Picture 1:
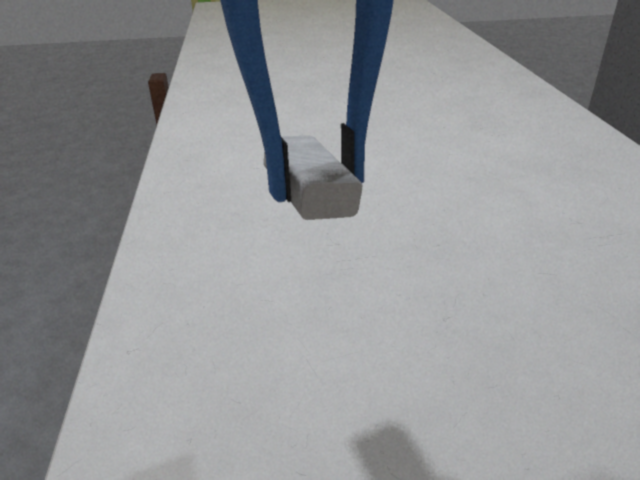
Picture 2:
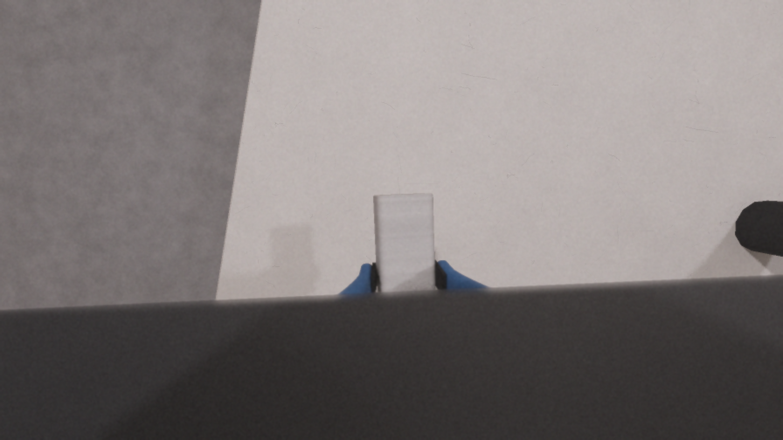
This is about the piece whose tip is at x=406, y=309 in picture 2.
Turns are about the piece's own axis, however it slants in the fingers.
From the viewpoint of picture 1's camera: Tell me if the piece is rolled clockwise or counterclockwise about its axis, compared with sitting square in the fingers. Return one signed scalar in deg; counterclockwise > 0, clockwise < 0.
-10

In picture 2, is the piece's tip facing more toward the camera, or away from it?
away

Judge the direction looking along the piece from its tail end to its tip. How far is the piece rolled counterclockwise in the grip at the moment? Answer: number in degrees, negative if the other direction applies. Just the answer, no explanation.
10
